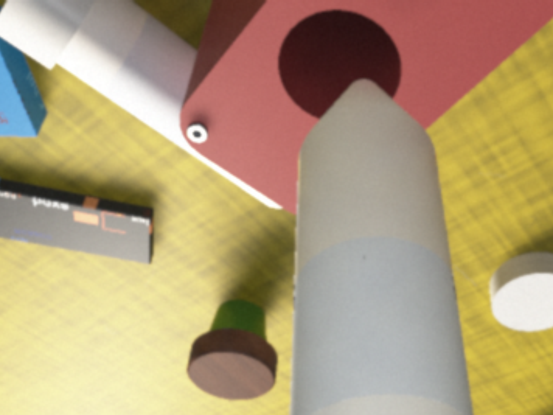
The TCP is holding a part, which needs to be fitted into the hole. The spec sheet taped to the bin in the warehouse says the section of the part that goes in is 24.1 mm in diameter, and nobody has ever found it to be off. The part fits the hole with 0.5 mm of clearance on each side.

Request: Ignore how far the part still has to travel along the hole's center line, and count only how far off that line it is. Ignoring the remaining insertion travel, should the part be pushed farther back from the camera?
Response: Yes.
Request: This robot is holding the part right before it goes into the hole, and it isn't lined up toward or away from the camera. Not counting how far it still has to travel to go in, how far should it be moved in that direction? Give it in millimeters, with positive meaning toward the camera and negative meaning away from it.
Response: -2 mm
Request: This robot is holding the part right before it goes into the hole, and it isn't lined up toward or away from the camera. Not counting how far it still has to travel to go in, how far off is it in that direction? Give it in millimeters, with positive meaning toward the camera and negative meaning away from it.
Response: +2 mm
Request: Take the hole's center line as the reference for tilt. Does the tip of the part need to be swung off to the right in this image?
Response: Yes.
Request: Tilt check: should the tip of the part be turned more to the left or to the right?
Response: right
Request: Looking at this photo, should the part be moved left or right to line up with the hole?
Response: It should be moved left.
